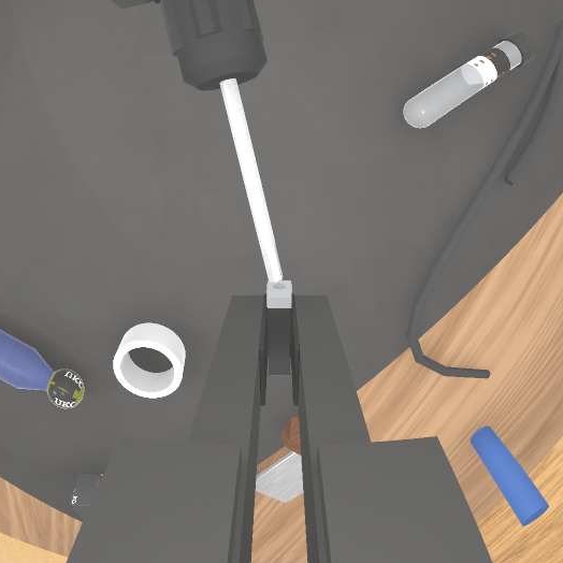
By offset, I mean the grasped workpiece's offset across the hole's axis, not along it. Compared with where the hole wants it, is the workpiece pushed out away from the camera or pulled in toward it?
Pulled in
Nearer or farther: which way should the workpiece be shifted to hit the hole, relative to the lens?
Farther
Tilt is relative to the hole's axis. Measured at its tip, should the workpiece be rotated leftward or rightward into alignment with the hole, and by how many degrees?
Leftward, 12°
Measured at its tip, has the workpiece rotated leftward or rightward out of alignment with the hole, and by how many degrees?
Rightward, 12°
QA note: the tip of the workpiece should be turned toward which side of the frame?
Left
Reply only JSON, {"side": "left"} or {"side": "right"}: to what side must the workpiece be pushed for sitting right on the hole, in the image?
{"side": "right"}
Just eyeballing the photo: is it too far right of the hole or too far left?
It's too far left.
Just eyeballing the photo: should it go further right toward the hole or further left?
It should go further right.
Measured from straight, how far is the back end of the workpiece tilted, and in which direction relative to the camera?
5°, away from the camera
